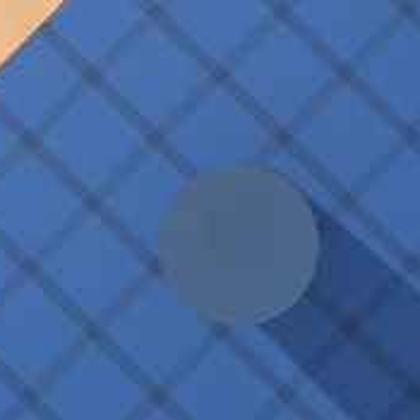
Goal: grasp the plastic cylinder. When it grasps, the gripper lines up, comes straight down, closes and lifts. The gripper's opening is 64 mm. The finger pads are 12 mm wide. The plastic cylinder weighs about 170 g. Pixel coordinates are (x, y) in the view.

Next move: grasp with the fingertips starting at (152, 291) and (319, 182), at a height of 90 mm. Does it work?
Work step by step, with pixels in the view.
Way in: clear.
Between the pads: nothing. They close 3 mm short of it.
Answer: No.
